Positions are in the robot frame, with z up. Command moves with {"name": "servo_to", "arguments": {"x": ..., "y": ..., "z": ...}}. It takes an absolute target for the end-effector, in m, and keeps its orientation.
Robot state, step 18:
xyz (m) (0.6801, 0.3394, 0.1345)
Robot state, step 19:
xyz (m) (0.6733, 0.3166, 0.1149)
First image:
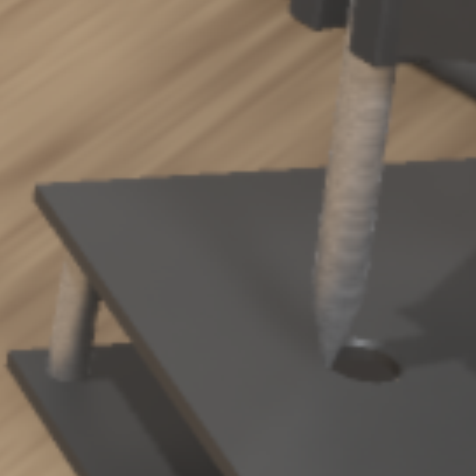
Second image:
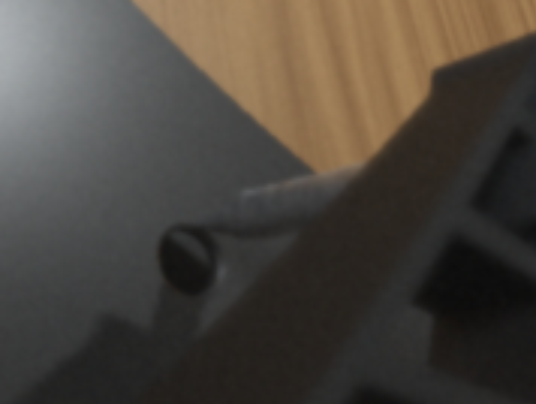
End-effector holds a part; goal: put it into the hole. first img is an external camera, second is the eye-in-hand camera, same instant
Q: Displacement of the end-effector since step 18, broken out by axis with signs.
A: (-0.0068, -0.0228, -0.0196)
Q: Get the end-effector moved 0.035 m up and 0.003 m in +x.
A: {"name": "servo_to", "arguments": {"x": 0.6763, "y": 0.3166, "z": 0.1499}}
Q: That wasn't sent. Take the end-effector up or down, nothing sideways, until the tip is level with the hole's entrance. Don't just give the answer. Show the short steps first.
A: Now at (0.6733, 0.3166, 0.1149)
Move by (0.0000, 0.0000, -0.0002)
x: 0.6733 + 0.0000 = 0.6733
y: 0.3166 + 0.0000 = 0.3166
z: 0.1149 - 0.0002 = 0.1147
Answer: {"name": "servo_to", "arguments": {"x": 0.6733, "y": 0.3166, "z": 0.1147}}
